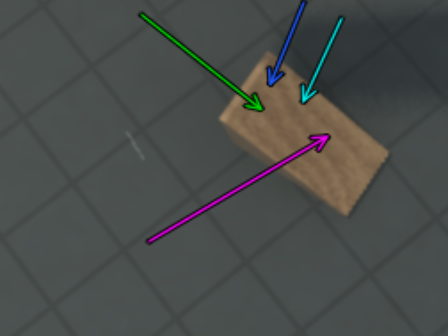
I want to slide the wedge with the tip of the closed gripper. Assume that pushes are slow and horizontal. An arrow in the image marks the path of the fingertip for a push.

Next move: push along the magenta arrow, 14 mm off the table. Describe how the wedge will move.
It slides, and turns counterclockwise by about 35° (seen from above).
